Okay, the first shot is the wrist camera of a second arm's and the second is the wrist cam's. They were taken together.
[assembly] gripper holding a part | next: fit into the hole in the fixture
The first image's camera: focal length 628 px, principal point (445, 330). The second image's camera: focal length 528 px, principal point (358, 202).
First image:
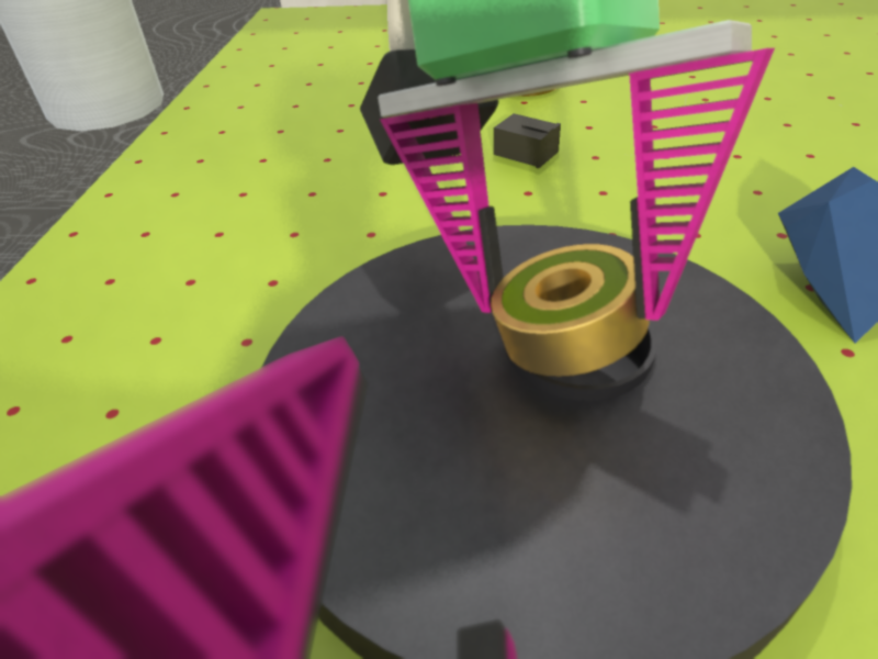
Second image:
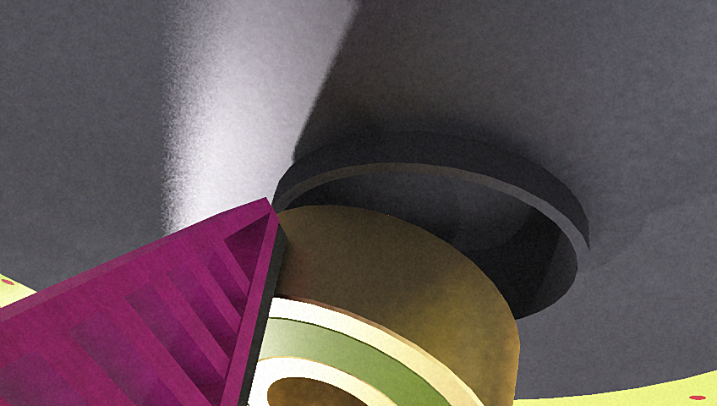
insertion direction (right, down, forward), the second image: [0.17, -0.81, 0.57]
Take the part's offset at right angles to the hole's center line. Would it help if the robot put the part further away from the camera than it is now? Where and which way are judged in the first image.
Yes
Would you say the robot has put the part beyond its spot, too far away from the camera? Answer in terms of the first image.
No
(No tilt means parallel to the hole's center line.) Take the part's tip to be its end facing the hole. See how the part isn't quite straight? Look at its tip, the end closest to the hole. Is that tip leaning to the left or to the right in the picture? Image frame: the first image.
Right
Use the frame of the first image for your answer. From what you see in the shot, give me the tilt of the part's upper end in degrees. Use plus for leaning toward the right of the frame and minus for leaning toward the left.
-18°
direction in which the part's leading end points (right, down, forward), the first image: [0.33, 0.78, 0.54]
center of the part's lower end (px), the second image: (366, 323)
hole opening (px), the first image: (580, 334)
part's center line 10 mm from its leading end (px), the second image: (340, 385)
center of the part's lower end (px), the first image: (574, 327)
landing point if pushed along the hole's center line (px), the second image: (375, 269)
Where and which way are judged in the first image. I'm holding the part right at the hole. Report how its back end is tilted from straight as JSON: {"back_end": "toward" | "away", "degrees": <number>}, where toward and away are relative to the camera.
{"back_end": "away", "degrees": 3}
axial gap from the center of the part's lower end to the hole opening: 8.4 mm
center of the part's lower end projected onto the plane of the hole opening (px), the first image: (572, 348)
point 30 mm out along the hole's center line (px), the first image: (591, 251)
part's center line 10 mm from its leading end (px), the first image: (566, 298)
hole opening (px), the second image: (419, 265)
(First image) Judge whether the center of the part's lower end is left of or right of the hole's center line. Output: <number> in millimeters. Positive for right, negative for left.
-1.7
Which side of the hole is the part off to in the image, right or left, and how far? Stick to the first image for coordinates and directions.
Left, 1.7 mm
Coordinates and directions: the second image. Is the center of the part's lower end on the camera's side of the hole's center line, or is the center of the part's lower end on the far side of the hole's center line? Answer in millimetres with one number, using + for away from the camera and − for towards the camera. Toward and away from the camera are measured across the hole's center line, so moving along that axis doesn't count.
3.3
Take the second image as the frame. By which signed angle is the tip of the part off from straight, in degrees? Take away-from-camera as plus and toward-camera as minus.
+16°
